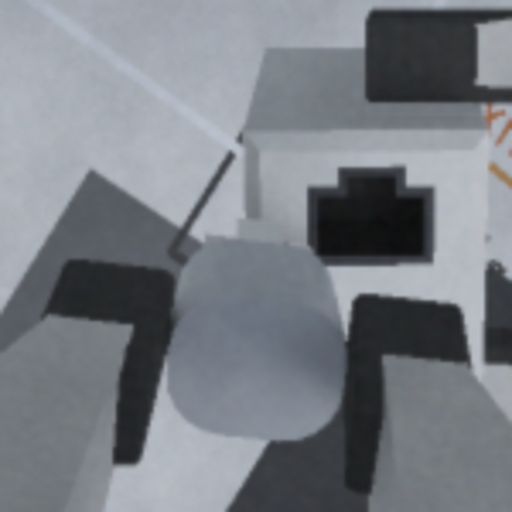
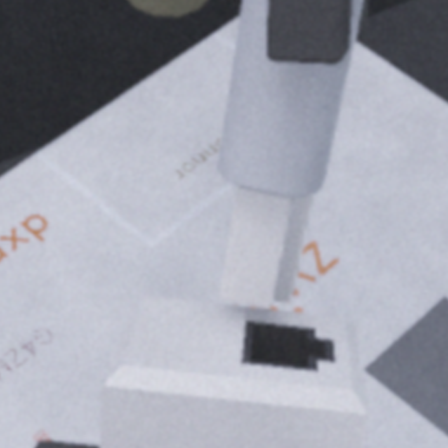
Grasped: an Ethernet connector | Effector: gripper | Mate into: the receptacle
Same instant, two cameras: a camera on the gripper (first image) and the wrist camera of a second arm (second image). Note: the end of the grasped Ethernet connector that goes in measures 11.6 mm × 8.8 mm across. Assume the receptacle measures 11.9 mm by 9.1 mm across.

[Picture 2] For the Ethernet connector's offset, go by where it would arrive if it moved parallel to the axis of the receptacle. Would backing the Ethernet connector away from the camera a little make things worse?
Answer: Yes
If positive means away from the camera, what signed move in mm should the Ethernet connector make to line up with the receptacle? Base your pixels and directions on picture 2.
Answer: -12.8 mm
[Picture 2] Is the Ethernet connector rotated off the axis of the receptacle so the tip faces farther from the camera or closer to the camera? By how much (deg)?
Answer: farther, 3°
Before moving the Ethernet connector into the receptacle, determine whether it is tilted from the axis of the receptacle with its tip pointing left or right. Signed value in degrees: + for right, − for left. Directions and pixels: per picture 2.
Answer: -4
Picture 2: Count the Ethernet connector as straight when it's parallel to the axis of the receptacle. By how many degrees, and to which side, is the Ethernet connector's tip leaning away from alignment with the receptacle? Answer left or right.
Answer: 4 degrees, left
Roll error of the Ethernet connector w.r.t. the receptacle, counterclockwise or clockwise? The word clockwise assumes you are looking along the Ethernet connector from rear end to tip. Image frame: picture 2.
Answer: clockwise
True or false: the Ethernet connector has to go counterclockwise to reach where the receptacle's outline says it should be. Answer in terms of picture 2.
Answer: True.
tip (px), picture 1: (255, 268)
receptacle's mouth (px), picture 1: (371, 226)
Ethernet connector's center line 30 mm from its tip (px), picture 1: (256, 344)
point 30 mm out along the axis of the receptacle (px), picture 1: (376, 314)
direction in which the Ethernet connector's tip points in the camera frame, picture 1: [-0.04, -0.30, 0.95]
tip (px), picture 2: (251, 288)
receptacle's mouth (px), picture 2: (279, 345)
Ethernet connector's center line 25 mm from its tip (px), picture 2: (286, 93)
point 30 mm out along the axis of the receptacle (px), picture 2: (312, 87)
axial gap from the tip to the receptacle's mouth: 2.3 mm
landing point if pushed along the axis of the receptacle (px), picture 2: (249, 305)
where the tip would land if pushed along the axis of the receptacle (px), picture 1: (256, 262)
